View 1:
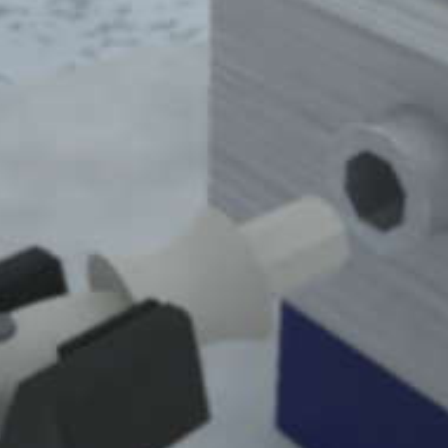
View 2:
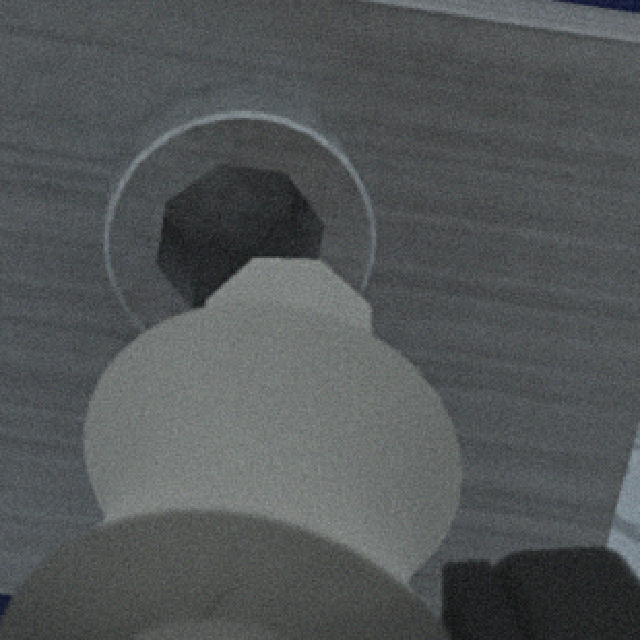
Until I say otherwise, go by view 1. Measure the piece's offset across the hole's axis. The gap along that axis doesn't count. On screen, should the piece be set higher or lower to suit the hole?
higher

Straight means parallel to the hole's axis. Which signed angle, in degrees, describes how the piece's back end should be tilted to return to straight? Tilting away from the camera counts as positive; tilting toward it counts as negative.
-13°

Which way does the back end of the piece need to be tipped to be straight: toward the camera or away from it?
The back end needs to be tipped toward the camera.

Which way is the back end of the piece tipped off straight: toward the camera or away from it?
The back end is tipped away from the camera.

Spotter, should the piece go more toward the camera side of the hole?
No

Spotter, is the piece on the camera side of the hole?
Yes
